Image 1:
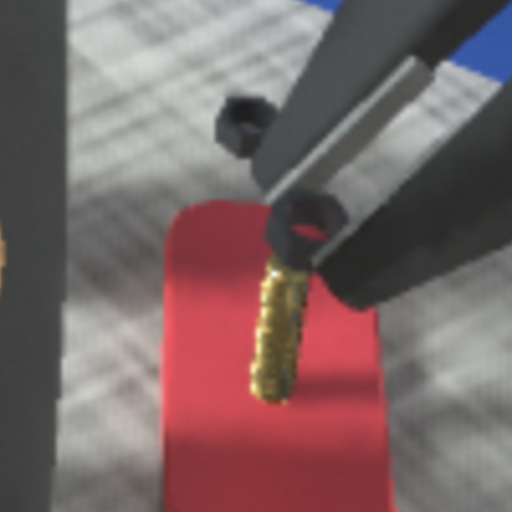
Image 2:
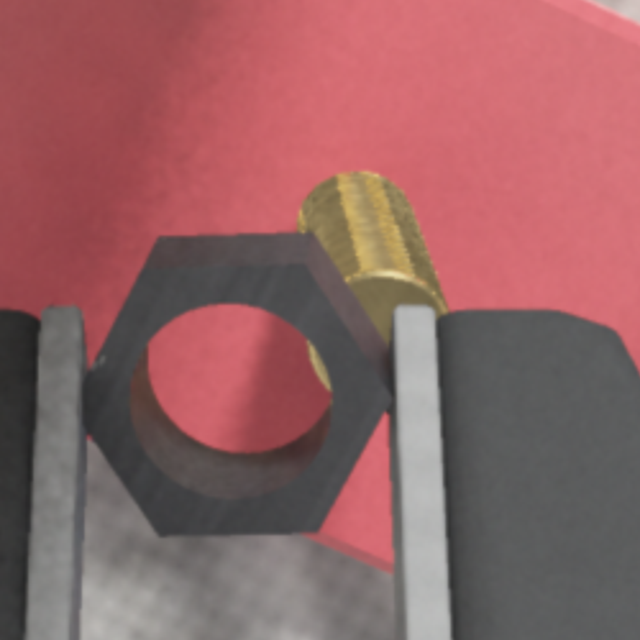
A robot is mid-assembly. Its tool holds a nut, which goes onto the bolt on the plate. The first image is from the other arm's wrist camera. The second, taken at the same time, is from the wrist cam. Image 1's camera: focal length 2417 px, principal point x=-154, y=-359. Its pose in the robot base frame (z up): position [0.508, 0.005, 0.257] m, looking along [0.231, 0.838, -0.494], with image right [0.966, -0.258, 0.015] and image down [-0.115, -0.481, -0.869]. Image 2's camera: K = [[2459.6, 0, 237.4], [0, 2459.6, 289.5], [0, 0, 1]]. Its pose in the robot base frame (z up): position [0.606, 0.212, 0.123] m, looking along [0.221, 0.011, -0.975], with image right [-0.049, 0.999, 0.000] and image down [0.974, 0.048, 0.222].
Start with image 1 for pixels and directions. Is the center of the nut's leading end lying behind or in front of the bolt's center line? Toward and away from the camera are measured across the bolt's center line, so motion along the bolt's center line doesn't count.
in front
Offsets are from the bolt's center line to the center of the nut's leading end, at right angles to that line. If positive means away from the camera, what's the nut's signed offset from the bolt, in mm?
-5.5 mm
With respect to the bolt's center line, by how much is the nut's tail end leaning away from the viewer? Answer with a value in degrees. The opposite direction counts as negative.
-3
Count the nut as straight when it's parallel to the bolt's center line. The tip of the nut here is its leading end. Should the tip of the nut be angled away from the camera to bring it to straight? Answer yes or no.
no
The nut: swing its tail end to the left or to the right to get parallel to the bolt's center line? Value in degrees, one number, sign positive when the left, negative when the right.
4
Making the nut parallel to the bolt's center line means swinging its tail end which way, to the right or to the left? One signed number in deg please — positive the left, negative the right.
4
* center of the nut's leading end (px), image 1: x=305, y=245
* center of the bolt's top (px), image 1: x=289, y=264
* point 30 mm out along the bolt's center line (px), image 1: x=314, y=88
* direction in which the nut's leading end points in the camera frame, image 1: [-0.07, 0.83, 0.55]
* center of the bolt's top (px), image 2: x=381, y=342
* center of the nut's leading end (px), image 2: x=243, y=361
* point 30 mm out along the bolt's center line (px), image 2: x=443, y=603
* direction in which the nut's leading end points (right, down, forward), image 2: [0.09, -0.25, 0.96]
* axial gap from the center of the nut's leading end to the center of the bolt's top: 8.8 mm
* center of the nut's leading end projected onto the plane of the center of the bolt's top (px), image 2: x=242, y=305
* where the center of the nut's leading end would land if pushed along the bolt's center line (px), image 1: x=298, y=296
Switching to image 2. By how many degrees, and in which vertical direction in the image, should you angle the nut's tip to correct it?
2° down
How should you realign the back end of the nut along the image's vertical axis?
Tilt it up
